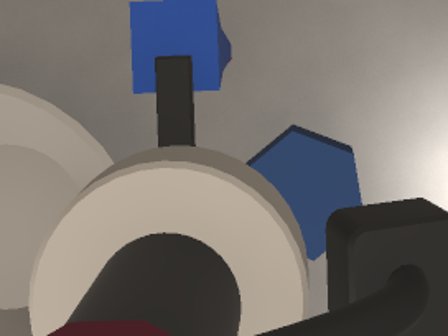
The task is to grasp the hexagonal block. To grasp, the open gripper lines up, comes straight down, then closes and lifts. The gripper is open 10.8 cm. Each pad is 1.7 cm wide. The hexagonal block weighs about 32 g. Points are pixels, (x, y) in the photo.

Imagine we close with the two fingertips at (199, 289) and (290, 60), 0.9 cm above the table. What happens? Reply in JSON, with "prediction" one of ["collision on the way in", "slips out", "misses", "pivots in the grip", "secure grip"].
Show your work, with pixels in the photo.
Way in: clear.
The fingers overlap it by 0.8 cm from their tips.
They meet a corner or a slope.
That's too steep for friction to hold.
Answer: {"prediction": "slips out"}
